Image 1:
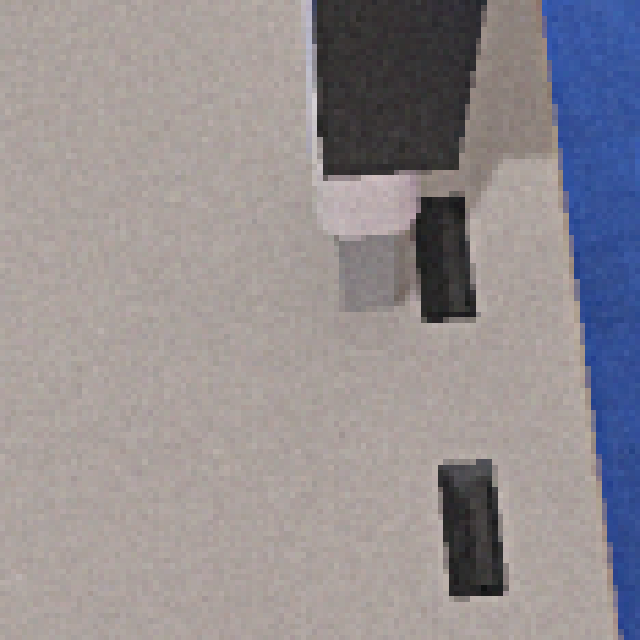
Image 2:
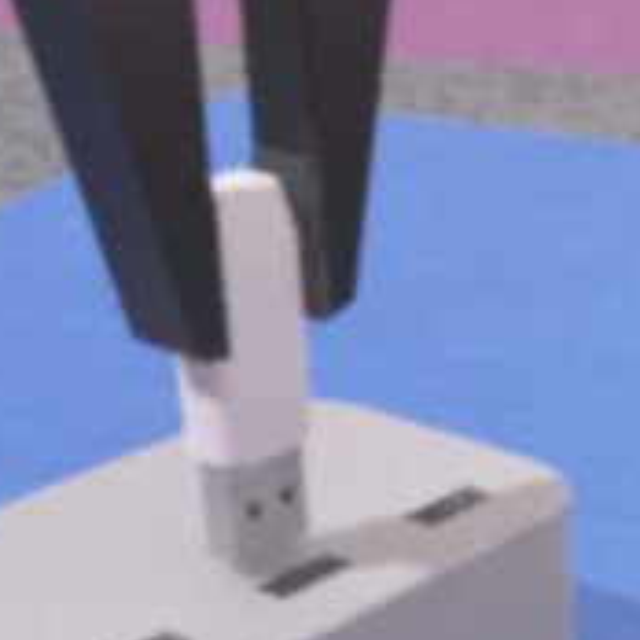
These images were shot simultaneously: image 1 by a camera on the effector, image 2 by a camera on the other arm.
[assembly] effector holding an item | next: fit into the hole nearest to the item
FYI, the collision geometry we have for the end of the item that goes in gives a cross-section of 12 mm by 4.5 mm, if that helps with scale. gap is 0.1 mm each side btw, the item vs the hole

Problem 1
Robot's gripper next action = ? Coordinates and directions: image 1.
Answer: Move the item 6.8 mm right and 0.6 mm to the far side. Then slide it straight in.
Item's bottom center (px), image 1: (363, 249)
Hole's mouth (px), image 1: (443, 258)
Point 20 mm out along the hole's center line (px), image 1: (450, 107)
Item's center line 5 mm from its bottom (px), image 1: (362, 214)
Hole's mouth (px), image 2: (305, 575)
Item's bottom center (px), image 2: (259, 543)
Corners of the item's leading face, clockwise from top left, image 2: (207, 555), (281, 521), (310, 531), (237, 566)
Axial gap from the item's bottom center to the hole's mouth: 2.1 mm
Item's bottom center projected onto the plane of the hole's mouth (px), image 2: (261, 560)
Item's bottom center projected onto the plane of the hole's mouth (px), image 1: (363, 263)
